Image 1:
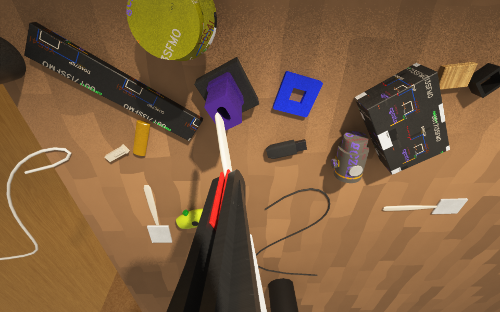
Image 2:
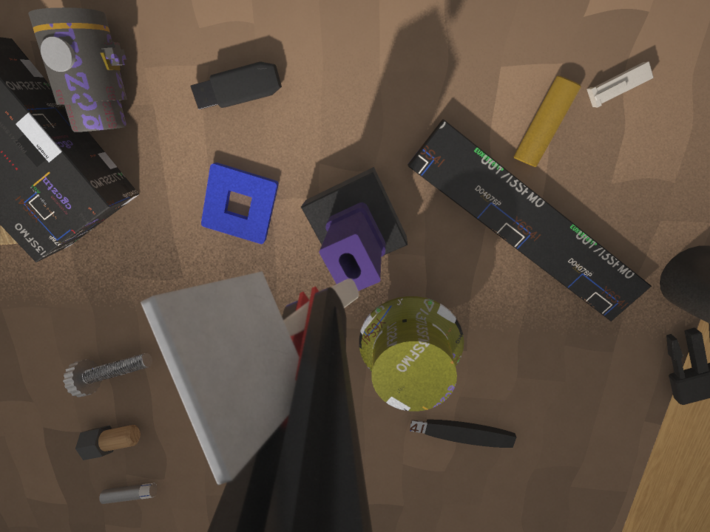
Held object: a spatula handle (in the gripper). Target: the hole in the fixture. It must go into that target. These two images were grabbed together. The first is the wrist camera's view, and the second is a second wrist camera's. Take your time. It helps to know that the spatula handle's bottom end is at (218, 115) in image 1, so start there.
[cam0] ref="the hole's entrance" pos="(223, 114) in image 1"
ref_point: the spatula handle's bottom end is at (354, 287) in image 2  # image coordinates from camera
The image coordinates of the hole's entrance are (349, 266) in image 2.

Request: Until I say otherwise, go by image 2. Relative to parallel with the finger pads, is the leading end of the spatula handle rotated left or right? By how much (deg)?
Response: 0°

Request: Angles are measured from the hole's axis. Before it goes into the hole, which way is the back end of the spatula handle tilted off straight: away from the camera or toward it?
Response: The back end is tilted 16° toward the camera.

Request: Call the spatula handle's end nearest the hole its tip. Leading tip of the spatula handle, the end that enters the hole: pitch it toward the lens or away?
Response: Toward the lens

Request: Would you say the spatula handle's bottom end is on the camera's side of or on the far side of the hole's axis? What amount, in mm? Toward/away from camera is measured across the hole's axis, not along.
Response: 4.4 mm to the far side

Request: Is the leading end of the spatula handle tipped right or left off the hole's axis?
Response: Right

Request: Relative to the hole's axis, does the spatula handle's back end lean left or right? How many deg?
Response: 11° left

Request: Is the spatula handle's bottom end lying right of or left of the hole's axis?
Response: Right

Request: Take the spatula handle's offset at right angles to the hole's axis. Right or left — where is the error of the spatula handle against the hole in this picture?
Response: Right
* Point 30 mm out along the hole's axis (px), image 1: (221, 135)
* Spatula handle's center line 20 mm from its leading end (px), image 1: (222, 136)
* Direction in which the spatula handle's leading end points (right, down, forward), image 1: [-0.19, -0.79, 0.58]
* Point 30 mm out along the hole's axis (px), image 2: (343, 296)
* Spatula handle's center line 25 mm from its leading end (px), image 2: (339, 296)
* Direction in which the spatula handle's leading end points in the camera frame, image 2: [0.21, -0.07, 0.97]
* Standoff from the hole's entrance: 10.9 mm
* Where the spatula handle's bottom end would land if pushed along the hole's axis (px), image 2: (356, 276)
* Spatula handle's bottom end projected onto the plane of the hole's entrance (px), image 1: (219, 108)
